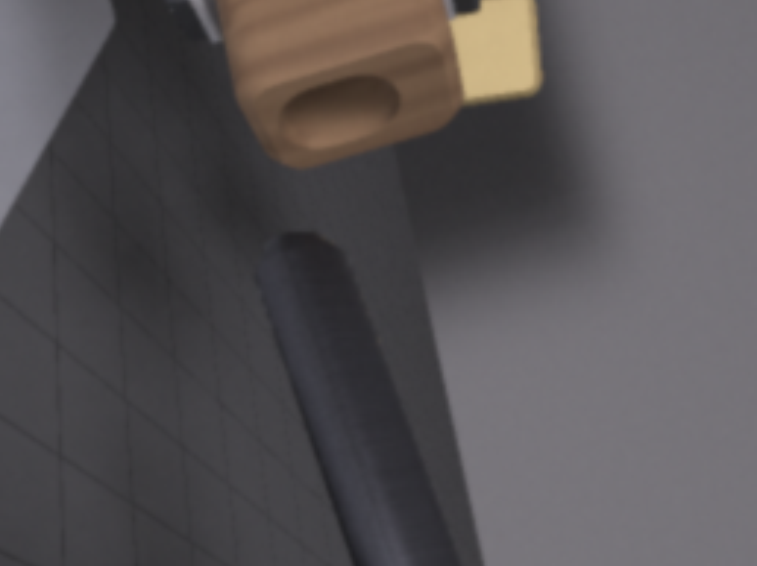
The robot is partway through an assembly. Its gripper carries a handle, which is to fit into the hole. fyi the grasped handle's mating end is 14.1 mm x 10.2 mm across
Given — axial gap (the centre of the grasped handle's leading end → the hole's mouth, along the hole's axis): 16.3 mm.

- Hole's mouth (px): (339, 112)
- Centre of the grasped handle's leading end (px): (293, 243)
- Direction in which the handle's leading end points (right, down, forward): [-0.34, -0.91, 0.23]
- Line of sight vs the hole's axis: 54°
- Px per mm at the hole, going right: 7.1
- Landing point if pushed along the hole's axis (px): (272, 146)
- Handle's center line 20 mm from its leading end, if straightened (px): (320, 372)
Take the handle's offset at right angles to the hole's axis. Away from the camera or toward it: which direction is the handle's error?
Away from the camera.
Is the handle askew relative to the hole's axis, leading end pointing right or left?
Left
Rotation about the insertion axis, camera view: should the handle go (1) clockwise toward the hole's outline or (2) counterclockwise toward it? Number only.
2
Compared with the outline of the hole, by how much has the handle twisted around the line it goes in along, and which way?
Clockwise, 40°.
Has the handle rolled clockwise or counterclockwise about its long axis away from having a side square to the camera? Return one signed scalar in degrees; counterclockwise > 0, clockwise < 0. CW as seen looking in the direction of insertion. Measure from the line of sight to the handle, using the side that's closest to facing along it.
-34
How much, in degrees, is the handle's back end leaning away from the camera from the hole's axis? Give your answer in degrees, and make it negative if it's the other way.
1
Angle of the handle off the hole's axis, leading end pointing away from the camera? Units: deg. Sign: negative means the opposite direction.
-1
